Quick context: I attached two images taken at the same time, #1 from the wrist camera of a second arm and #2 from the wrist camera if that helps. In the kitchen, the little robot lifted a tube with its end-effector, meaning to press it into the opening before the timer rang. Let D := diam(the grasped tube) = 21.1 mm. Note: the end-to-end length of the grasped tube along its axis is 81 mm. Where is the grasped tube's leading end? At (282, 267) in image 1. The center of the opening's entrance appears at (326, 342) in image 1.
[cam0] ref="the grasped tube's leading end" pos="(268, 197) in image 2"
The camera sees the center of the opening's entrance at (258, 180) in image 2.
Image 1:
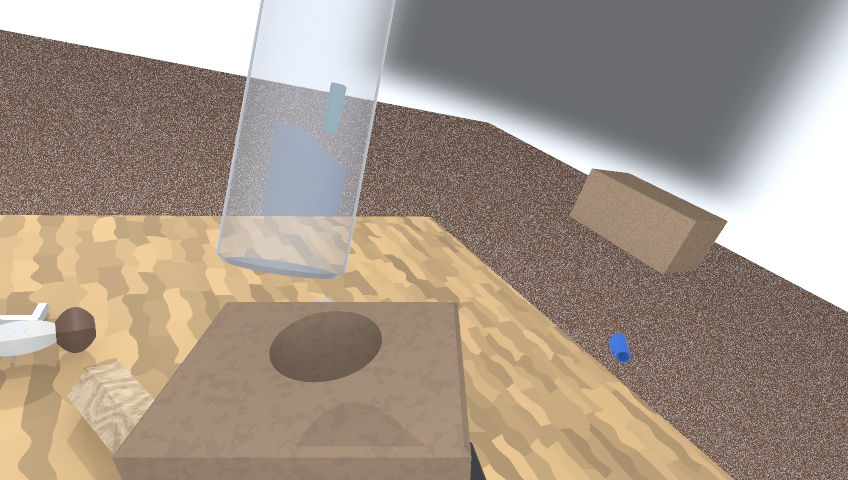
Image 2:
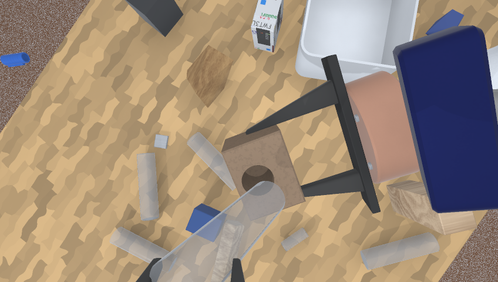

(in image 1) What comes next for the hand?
Tilt the tube's tail end 18 deg to the left and 21 deg toward the viewer, pivoting on its tip. Move the tube 5.7 mm to the right and 2.4 mm away from the viewer. Then push it straight in.
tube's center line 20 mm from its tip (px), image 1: (303, 152)
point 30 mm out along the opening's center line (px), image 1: (308, 200)
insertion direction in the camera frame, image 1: [0.00, 0.90, 0.44]
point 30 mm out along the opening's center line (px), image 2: (260, 200)
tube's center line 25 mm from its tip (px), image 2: (250, 215)
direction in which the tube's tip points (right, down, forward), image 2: [0.43, -0.19, 0.88]
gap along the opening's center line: 19.4 mm
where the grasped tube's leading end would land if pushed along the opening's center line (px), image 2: (266, 184)
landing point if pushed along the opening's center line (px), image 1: (297, 356)
